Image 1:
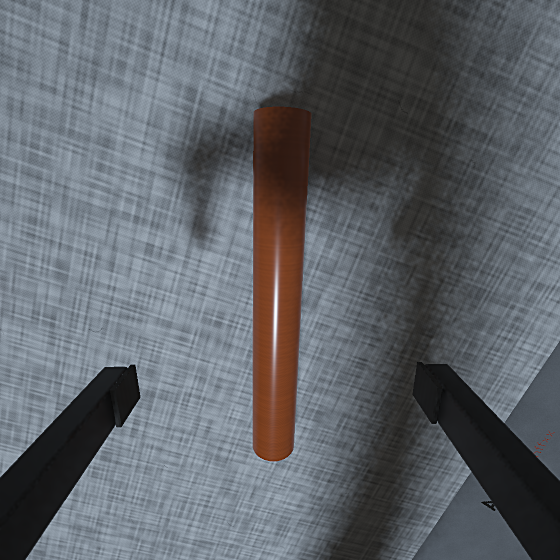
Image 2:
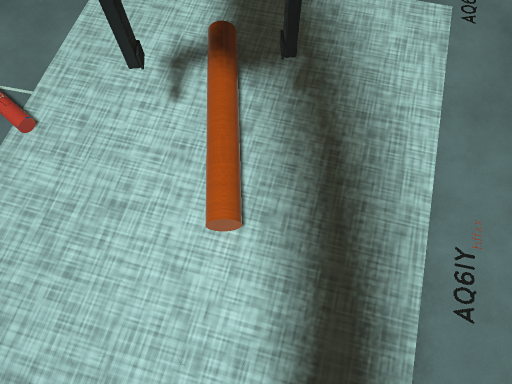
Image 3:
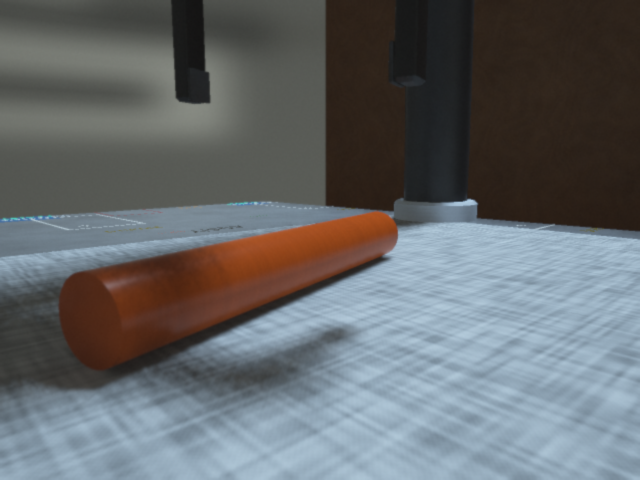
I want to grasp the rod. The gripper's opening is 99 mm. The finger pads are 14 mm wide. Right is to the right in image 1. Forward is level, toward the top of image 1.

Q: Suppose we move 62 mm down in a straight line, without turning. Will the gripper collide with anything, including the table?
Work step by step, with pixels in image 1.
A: Path of the gripper's tip: (277, 379) to (276, 311)
Height above the table: 89 mm to 26 mm
Nothing is in the way.
Answer: No
